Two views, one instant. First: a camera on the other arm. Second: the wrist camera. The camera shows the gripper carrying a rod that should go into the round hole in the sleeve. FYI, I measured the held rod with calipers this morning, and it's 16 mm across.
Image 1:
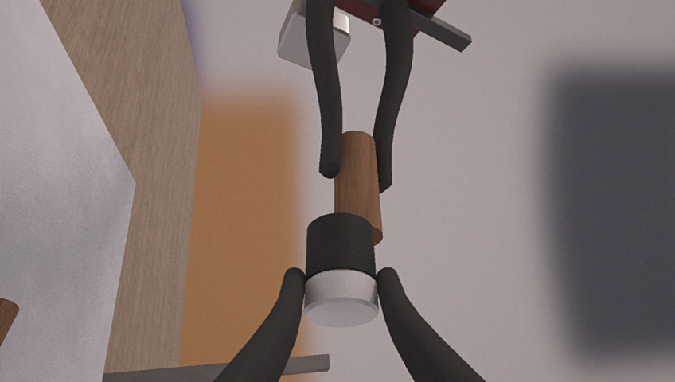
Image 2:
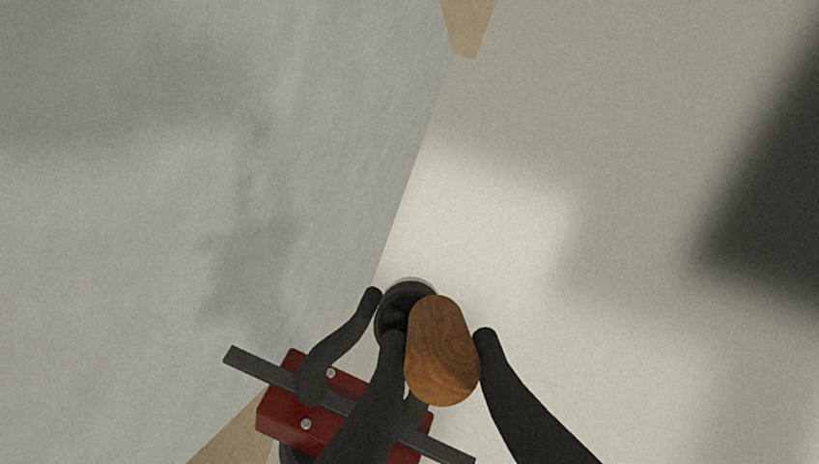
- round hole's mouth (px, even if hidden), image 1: (339, 230)
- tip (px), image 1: (358, 237)
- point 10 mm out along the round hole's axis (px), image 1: (339, 205)
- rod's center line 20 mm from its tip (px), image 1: (356, 189)
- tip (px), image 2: (436, 321)
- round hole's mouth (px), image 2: (409, 326)
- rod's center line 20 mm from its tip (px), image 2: (438, 340)
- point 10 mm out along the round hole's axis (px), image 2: (408, 336)
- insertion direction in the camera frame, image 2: [0.02, -0.06, 1.00]
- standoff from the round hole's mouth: 0.1 mm
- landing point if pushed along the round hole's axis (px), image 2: (436, 321)
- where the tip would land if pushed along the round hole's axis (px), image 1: (358, 237)
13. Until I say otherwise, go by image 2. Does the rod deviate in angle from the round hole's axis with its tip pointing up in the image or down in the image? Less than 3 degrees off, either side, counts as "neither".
neither
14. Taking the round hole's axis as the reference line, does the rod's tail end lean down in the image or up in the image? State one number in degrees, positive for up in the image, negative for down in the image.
0
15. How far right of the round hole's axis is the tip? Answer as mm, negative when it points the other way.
7.7
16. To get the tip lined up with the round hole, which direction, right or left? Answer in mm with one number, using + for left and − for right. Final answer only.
7.7
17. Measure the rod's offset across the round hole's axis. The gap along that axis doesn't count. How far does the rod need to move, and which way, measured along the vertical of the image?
1.5 mm toward the bottom
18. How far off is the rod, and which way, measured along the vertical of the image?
1.5 mm toward the top
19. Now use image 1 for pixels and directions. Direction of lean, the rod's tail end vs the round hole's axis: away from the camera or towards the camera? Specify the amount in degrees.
0 degrees
